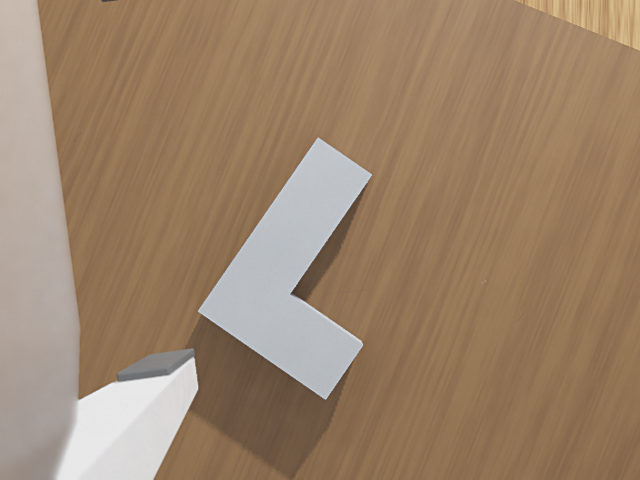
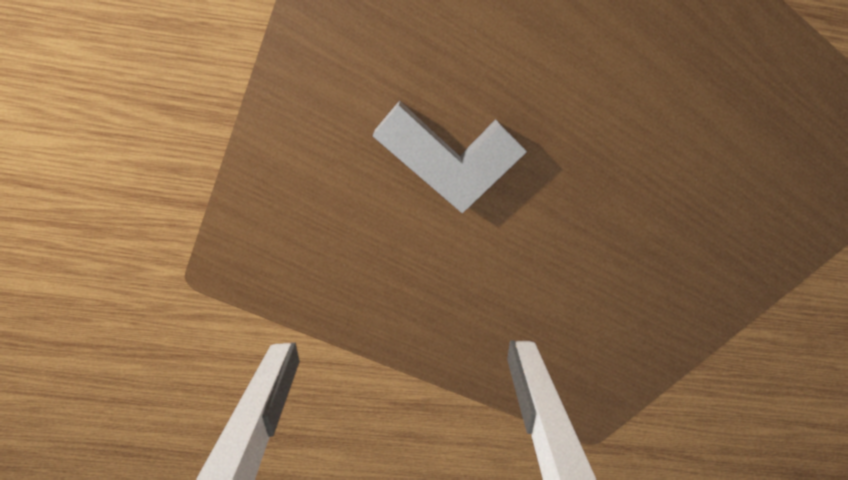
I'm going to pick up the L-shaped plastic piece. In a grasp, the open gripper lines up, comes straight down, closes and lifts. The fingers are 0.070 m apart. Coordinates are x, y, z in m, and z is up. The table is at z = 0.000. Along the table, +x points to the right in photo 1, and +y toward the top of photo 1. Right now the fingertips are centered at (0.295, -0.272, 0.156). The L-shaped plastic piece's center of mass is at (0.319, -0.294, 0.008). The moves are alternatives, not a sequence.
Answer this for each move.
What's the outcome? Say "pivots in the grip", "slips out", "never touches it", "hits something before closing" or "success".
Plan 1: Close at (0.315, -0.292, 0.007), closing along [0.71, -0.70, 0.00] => hits something before closing
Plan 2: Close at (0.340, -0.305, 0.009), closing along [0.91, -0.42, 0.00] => hits something before closing
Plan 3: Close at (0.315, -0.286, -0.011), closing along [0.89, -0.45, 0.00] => hits something before closing
